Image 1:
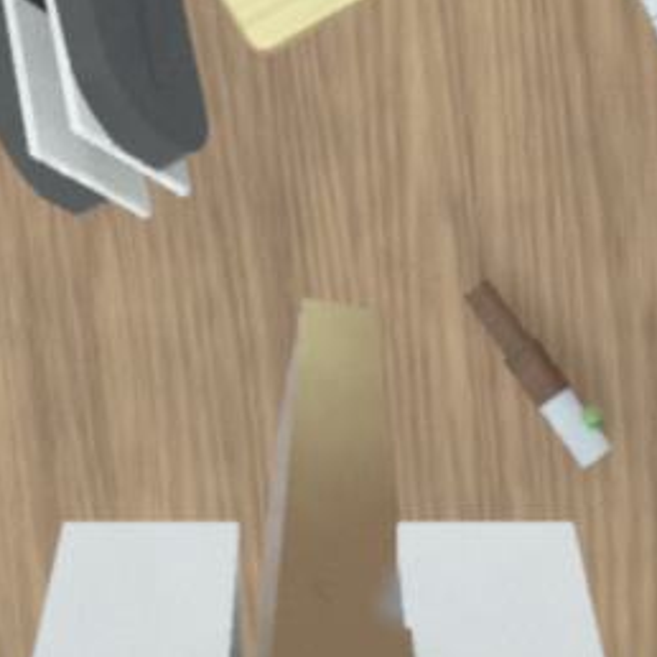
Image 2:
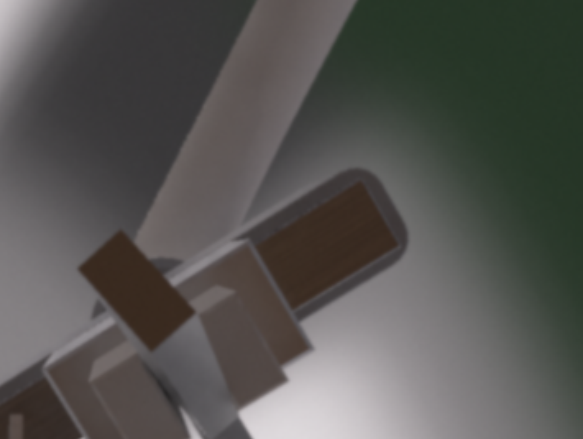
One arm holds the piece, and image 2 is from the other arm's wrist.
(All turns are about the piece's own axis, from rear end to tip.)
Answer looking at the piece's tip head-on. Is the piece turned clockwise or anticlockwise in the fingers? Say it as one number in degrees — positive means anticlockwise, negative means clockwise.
10
